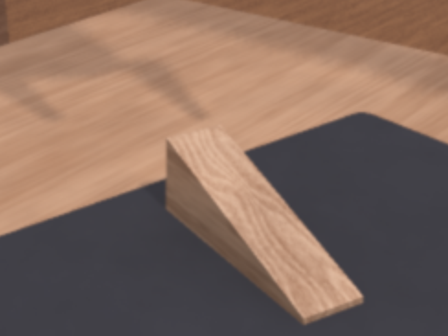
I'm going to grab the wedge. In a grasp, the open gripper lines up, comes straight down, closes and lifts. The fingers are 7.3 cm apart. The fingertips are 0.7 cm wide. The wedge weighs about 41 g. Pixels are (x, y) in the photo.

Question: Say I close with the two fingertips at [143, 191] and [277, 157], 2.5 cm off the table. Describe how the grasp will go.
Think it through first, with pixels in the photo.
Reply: Way in: clear.
The fingers overlap it by 0.8 cm from their tips.
Width at the pads: 2.9 cm
Once gripped, the pads press on it head-on.
Weight: about 41 g
Center of mass: [237, 211], 1.8 cm horizontally from the middle of where it's gripped
The pads can hold that.
Answer: It's held firmly, and lifts cleanly.
